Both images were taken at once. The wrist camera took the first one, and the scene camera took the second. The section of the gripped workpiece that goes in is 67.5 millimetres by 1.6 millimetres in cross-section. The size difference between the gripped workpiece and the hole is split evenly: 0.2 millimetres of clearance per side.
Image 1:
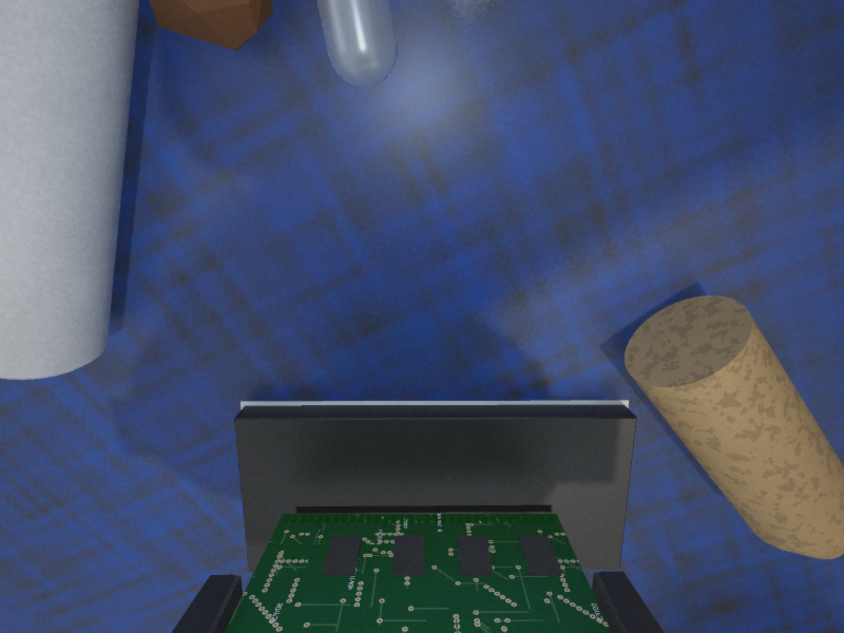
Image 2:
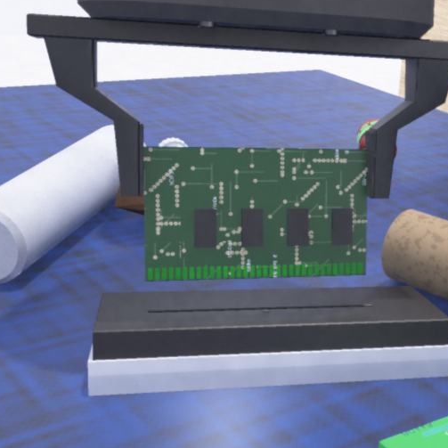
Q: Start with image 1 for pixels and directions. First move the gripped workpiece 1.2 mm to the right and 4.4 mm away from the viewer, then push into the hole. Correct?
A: No. Swing the gripped workpiece's rear end 3° away from the viewer, pivoting on its leading end. Then make that move, and push it straight in.
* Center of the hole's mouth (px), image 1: [424, 509]
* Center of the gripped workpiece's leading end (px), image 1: [419, 516]
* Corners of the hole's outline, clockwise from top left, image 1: [299, 507], [548, 505], [547, 512], [300, 514]
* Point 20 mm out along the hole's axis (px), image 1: [425, 564]
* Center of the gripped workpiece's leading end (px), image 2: [259, 277]
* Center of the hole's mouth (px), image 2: [264, 308]
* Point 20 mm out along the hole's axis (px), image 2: [265, 244]
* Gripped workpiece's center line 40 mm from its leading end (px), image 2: [259, 148]
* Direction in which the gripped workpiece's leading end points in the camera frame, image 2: [-0.02, 0.99, 0.10]
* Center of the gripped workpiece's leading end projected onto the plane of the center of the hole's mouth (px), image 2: [258, 305]
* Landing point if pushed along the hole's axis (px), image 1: [419, 495]
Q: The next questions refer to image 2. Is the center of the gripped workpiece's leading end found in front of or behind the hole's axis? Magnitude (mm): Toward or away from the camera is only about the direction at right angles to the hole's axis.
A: Behind, 4.2 mm
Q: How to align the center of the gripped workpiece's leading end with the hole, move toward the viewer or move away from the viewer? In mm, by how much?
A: Toward, 4.2 mm
